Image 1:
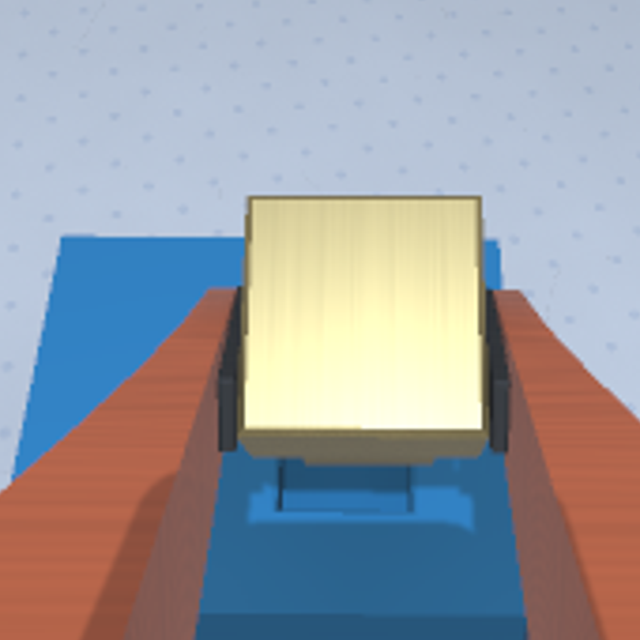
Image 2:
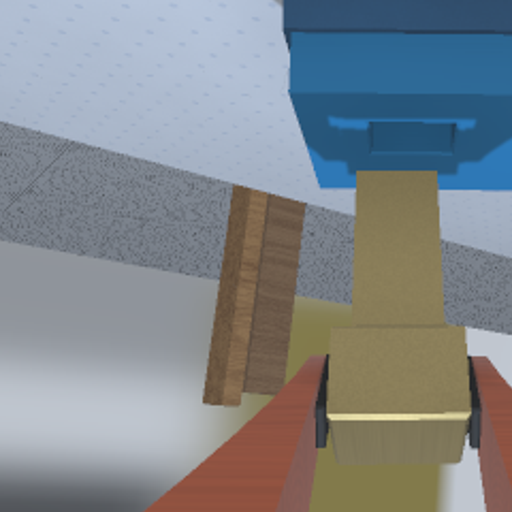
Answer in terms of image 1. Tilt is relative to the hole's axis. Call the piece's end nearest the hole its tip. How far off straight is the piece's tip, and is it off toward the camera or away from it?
21°, away from the camera
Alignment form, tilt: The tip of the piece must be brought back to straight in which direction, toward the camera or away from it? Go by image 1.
The tip must be brought back 21° toward the camera.
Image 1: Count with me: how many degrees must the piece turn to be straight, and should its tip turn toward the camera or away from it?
21 degrees, toward the camera.
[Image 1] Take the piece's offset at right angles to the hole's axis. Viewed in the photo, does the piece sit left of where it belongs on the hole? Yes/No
No
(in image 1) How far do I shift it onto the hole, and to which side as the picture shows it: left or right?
4.4 mm to the left
